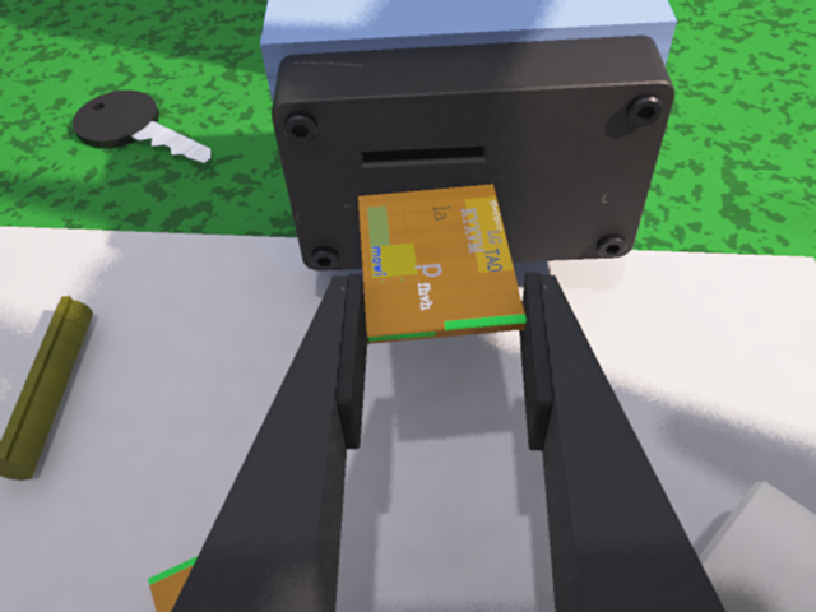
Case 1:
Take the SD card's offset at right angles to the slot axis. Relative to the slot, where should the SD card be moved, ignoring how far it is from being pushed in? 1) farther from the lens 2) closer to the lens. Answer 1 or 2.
1
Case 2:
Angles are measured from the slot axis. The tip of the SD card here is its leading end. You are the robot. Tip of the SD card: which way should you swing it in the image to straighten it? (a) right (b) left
a
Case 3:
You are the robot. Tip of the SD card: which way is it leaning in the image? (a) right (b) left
b
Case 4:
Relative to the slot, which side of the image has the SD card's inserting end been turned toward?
Left
